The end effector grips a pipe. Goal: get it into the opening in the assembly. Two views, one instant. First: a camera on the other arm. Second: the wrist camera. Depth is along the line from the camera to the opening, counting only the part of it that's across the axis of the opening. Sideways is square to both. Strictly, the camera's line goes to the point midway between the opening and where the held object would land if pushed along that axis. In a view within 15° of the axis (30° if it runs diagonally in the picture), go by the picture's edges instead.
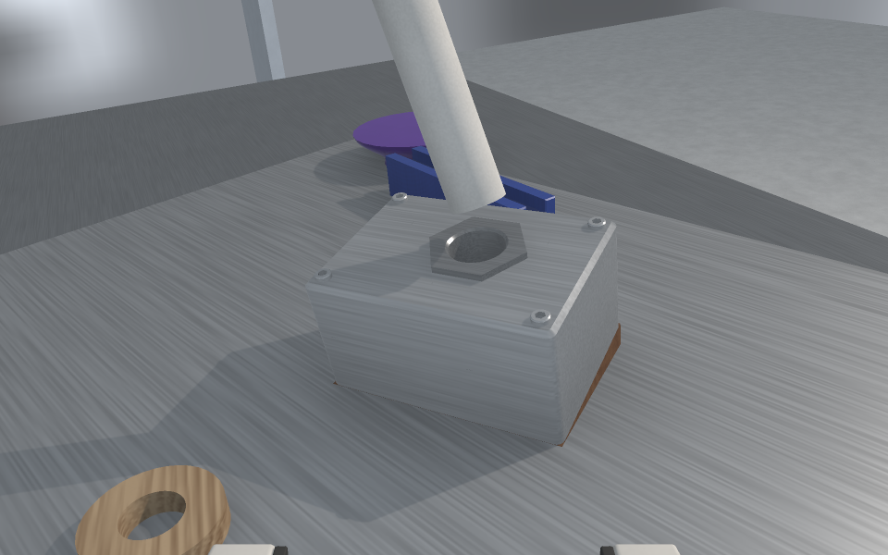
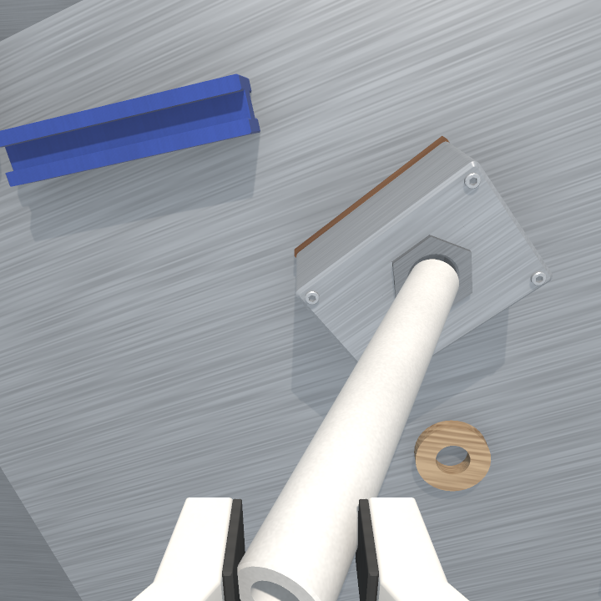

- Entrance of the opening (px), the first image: [476, 244]
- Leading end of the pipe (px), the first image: [478, 203]
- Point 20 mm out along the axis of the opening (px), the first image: [468, 189]
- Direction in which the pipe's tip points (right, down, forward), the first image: [0.35, 0.91, 0.23]
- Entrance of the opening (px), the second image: [433, 278]
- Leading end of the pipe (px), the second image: [433, 282]
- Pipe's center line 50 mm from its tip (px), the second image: [399, 352]
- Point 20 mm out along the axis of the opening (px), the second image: [445, 300]
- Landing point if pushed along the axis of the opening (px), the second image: [426, 269]
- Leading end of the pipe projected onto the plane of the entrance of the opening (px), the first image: [483, 236]
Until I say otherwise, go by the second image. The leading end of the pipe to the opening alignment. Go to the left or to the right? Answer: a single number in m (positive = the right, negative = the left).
0.001
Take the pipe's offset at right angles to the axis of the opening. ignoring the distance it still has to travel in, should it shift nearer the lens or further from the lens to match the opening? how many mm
further from the lens, 5 mm
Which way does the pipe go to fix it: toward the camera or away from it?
Away from the camera, 5 mm.
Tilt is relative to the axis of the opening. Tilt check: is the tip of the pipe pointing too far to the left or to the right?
right
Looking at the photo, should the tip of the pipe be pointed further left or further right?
It should be pointed further left.
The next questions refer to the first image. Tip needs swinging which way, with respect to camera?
Away from the camera.
